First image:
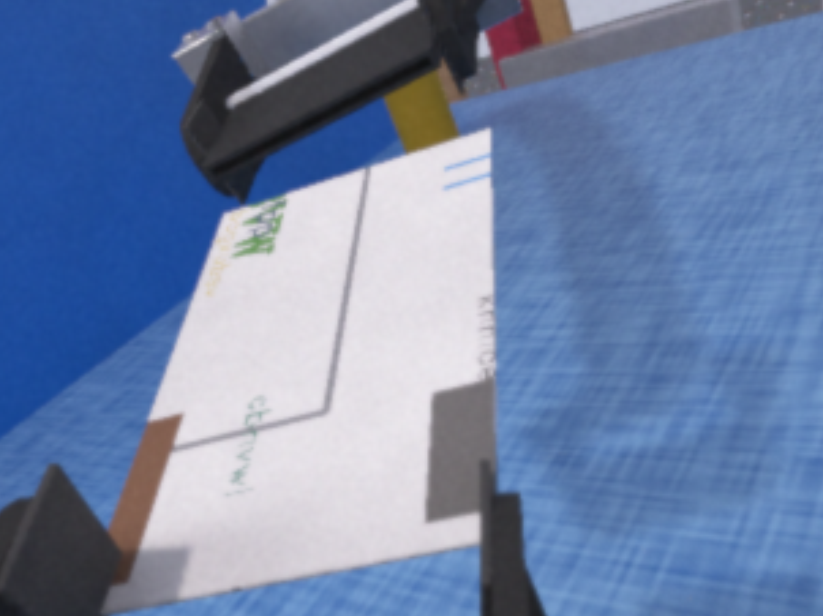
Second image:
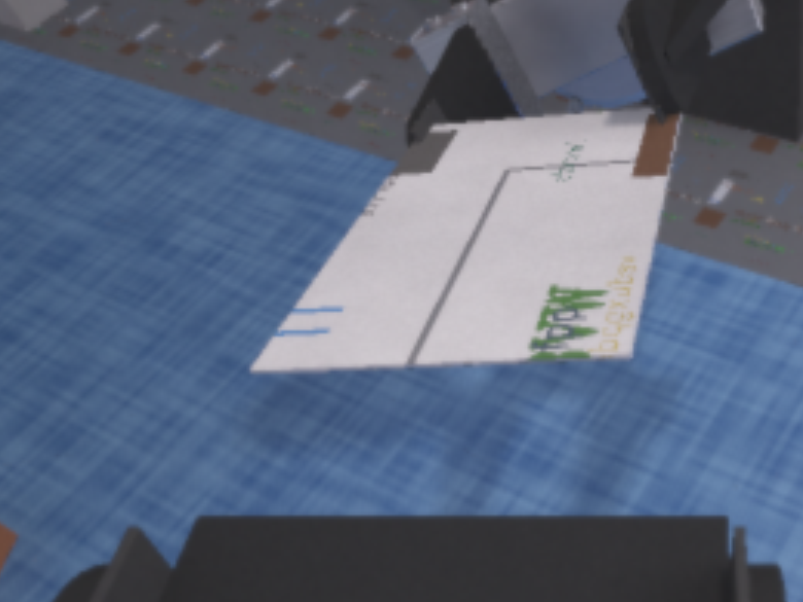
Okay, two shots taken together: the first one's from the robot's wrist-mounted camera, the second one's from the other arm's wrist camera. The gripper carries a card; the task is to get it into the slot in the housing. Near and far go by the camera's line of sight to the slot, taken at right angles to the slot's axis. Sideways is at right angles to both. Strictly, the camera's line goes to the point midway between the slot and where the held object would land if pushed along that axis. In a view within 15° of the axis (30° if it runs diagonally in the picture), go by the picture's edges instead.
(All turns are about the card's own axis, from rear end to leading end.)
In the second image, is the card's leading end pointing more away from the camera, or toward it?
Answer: toward
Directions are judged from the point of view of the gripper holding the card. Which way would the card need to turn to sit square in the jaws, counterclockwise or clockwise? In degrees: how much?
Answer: clockwise, 18 degrees
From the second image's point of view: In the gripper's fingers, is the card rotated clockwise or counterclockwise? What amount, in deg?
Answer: clockwise, 18 degrees
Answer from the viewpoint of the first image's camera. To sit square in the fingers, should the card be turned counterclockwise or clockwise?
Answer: clockwise
